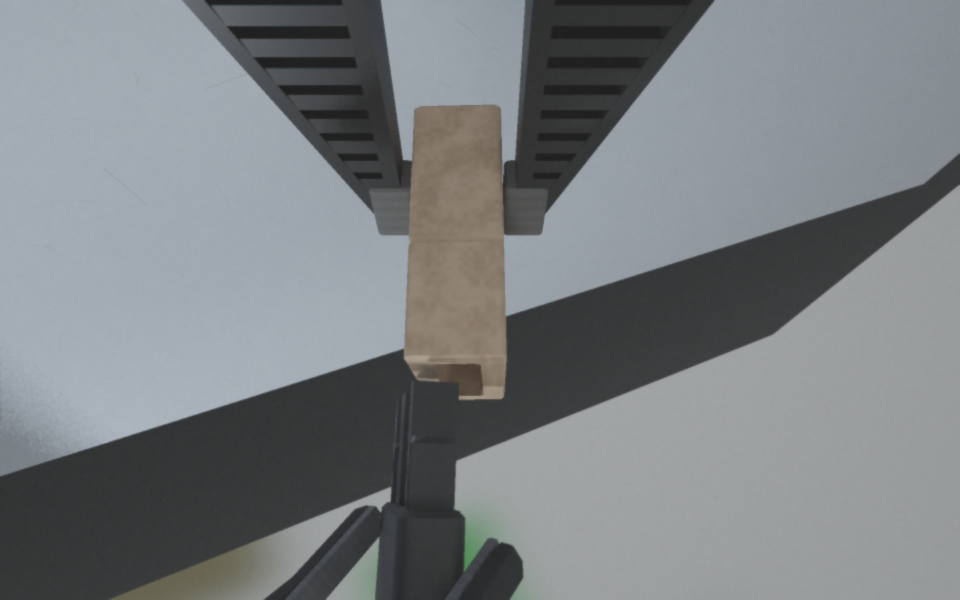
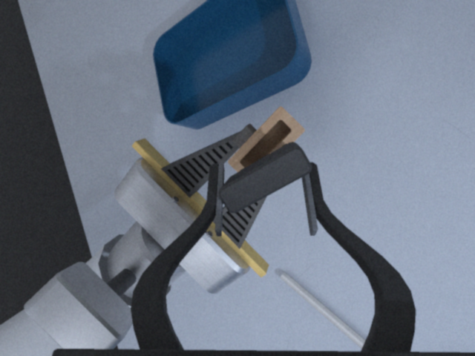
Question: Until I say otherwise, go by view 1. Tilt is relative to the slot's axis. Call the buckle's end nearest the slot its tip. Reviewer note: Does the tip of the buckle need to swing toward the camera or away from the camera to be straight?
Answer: The tip needs to swing 3° away from the camera.
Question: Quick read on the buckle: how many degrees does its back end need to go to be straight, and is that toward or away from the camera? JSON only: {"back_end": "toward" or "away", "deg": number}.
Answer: {"back_end": "toward", "deg": 3}
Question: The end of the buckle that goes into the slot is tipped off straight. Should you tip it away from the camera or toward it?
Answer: away
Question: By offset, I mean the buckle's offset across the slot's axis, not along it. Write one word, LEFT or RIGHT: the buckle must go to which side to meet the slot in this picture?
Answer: RIGHT
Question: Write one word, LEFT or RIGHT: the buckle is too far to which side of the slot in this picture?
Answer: LEFT
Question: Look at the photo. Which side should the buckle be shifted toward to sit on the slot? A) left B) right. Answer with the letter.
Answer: B
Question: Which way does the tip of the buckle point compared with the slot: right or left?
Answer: Right
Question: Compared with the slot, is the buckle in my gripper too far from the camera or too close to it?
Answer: It's too close to the camera.
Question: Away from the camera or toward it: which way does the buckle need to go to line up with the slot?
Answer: away
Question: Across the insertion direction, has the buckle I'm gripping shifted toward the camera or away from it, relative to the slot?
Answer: It has shifted toward the camera.
